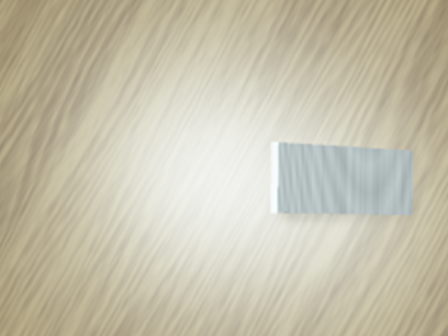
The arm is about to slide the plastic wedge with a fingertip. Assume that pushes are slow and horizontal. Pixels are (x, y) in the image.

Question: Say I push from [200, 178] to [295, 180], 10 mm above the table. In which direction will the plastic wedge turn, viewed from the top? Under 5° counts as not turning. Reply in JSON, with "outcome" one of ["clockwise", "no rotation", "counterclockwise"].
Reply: {"outcome": "no rotation"}
